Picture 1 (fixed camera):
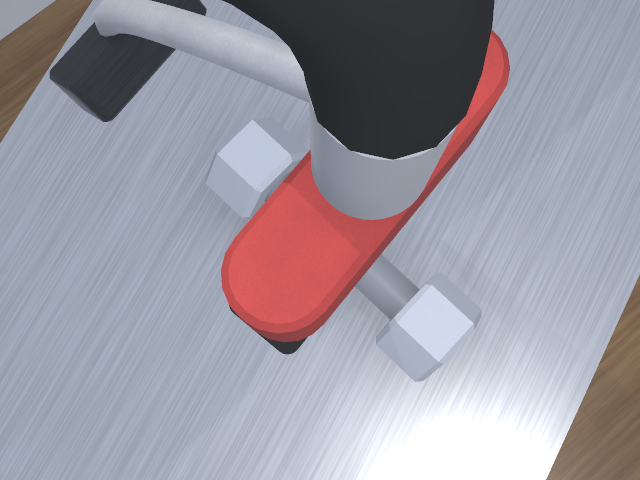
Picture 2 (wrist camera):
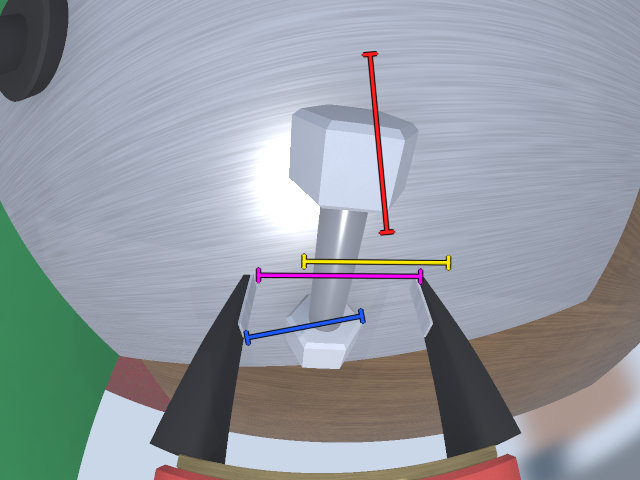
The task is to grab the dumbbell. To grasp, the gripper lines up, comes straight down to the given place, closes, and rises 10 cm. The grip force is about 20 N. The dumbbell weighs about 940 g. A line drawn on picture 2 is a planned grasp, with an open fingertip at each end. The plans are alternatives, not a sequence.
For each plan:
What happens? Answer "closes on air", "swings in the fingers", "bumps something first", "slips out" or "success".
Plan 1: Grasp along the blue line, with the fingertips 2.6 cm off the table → slips out
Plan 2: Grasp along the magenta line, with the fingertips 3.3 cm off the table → slips out
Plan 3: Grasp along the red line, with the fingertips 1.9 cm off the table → swings in the fingers
